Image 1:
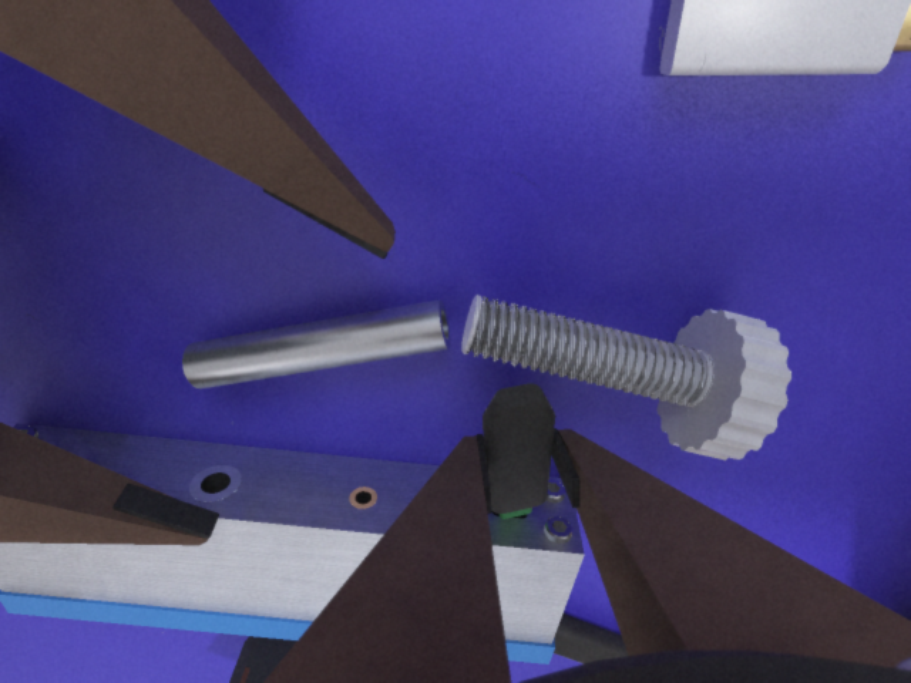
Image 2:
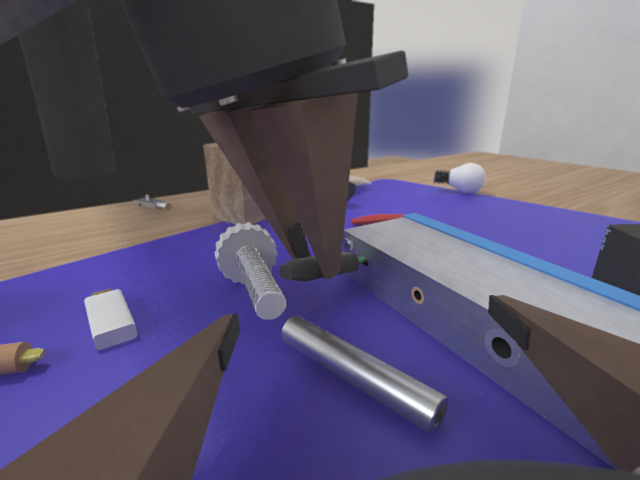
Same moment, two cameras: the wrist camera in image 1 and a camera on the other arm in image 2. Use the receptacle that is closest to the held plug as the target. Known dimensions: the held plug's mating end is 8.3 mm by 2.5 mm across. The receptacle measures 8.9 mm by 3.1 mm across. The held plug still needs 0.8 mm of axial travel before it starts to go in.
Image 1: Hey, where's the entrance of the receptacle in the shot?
[509, 512]
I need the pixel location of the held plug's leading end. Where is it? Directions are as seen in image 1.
[515, 512]
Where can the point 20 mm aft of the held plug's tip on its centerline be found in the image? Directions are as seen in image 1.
[517, 461]
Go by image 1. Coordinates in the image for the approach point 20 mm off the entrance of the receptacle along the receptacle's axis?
[523, 452]
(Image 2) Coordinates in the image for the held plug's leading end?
[359, 259]
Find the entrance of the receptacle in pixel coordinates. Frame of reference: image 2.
[362, 260]
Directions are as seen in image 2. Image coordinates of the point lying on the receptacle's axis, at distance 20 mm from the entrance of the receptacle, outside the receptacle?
[325, 270]
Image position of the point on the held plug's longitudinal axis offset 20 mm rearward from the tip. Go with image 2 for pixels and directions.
[326, 265]
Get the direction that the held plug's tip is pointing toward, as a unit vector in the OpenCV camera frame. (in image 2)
[0.78, -0.10, 0.61]
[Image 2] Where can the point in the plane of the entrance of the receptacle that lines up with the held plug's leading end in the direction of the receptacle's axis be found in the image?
[361, 258]
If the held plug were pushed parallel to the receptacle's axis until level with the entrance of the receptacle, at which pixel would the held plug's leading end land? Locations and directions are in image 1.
[514, 514]
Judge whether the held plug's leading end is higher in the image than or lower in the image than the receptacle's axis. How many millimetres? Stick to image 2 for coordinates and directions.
1.1 mm higher
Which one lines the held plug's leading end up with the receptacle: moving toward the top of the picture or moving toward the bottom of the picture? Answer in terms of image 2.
down
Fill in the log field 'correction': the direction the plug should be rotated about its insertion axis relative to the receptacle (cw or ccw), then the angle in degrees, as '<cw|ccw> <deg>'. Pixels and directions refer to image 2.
cw 15
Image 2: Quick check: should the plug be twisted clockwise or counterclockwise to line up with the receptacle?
clockwise
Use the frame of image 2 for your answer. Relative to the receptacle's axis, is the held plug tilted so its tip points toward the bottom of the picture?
yes
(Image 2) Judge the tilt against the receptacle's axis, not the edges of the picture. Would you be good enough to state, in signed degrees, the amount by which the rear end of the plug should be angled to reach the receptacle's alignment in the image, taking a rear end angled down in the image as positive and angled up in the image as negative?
+3°
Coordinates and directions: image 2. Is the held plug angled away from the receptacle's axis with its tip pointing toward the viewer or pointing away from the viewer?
away
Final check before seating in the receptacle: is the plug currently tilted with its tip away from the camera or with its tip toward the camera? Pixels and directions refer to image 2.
It is tilted with its tip 11° away from the camera.
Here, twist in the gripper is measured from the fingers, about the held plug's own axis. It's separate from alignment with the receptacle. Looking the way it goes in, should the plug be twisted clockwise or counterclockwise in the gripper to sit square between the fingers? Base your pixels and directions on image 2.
It should be twisted clockwise in the gripper.
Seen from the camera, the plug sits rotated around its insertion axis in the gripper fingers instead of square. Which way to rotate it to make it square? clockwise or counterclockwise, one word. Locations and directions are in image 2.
clockwise
